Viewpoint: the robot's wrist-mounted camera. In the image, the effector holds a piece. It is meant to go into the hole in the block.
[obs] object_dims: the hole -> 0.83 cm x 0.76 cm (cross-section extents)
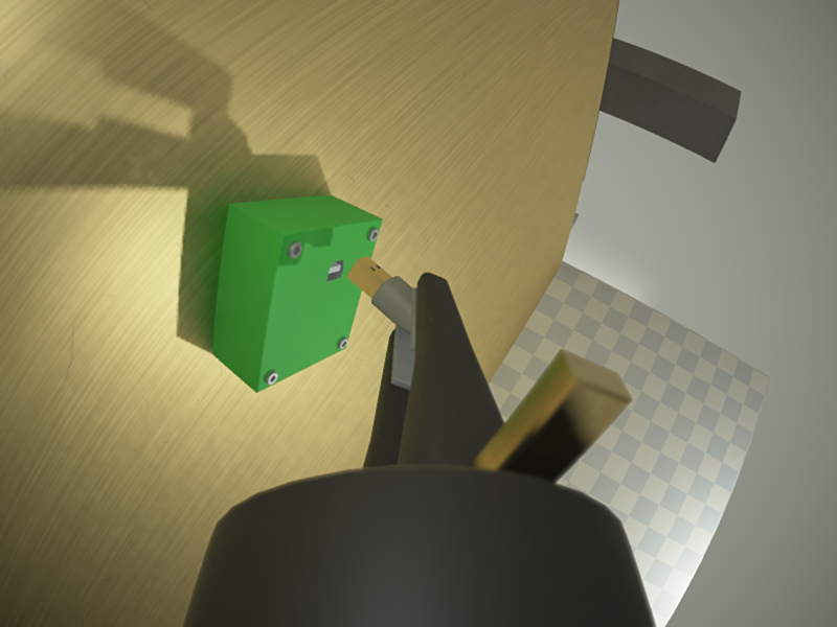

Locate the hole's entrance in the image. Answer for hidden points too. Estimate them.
(336, 270)
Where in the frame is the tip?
(357, 265)
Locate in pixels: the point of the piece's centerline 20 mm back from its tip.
(402, 304)
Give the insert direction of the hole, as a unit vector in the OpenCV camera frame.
[-0.82, -0.46, 0.34]
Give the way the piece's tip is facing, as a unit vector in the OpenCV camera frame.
[-0.75, -0.65, 0.15]
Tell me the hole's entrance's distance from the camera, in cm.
16.1 cm
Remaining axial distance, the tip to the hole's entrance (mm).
11.3 mm
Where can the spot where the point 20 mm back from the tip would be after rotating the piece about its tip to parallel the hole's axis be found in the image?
(406, 292)
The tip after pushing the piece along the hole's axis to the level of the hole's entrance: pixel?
(332, 251)
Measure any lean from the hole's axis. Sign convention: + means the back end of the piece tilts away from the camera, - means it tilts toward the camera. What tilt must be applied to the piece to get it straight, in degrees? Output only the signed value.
-11
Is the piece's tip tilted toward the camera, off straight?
Yes.
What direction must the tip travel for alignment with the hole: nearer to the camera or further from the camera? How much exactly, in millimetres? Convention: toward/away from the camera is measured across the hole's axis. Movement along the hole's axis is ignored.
further, 7.8 mm
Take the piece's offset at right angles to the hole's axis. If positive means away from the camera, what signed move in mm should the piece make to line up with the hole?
+7.8 mm
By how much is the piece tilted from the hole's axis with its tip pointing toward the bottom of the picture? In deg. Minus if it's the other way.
-11
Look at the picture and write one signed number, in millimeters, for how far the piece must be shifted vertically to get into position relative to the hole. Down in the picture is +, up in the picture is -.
+5.1 mm
